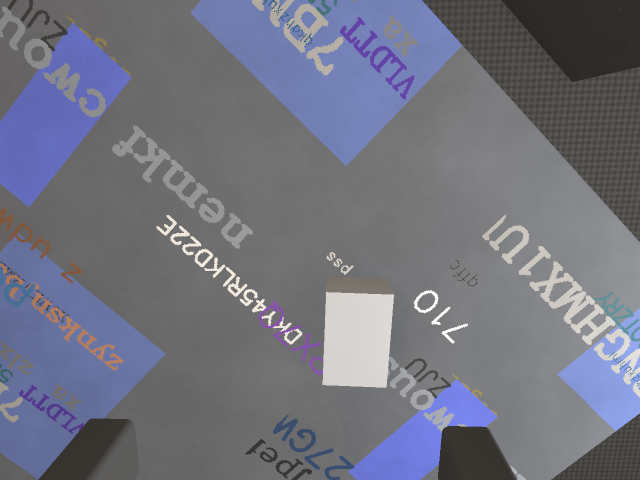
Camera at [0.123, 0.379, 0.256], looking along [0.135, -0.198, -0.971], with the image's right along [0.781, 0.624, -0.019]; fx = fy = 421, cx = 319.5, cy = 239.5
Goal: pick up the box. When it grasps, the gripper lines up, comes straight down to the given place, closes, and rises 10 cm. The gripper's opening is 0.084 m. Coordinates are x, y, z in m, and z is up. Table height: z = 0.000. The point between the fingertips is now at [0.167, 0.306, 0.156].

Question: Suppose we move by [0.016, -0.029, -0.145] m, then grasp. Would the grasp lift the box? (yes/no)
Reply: no

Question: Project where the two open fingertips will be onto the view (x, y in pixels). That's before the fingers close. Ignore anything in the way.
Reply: [235, 326] and [368, 328]

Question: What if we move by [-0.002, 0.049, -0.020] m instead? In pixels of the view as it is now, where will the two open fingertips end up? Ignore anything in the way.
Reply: [248, 288] and [528, 292]

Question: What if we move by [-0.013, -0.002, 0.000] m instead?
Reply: [94, 423] and [398, 430]

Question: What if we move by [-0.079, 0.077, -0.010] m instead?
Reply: [54, 31] and [401, 33]
